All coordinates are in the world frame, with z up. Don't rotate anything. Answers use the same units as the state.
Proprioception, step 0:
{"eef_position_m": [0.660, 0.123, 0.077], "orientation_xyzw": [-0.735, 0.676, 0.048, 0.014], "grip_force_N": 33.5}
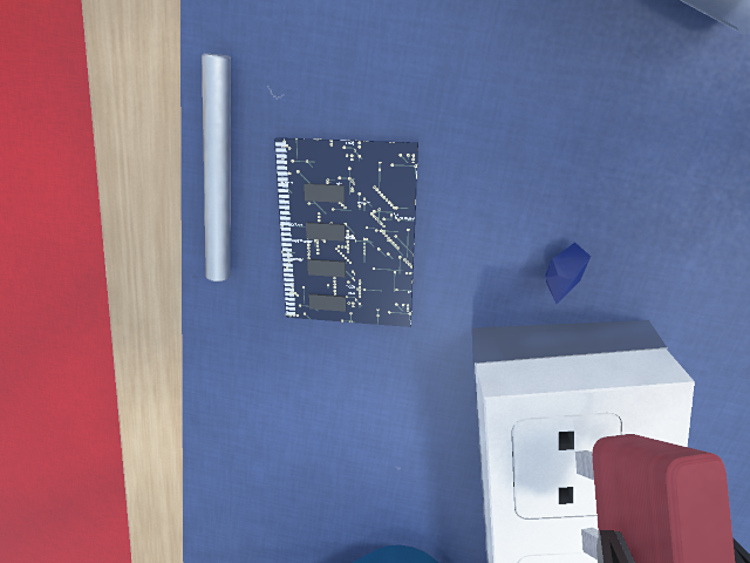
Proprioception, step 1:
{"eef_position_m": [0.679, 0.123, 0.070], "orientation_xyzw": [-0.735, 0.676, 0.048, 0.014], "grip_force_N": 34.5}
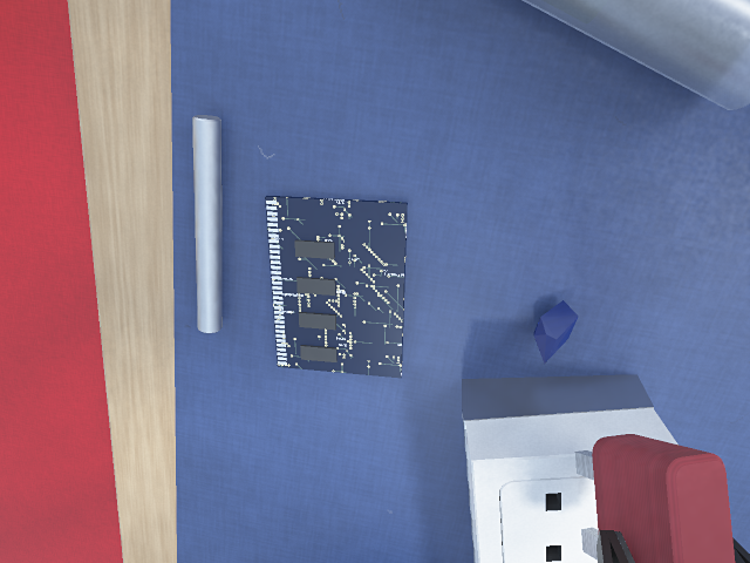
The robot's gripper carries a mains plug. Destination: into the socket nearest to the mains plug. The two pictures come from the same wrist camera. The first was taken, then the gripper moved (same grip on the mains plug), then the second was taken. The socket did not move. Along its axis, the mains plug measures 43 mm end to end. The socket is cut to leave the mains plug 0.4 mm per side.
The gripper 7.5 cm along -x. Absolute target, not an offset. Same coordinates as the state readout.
[0.604, 0.123, 0.070]
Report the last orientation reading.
[-0.735, 0.676, 0.048, 0.014]
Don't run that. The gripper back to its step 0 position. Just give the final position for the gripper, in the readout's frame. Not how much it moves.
[0.660, 0.123, 0.077]
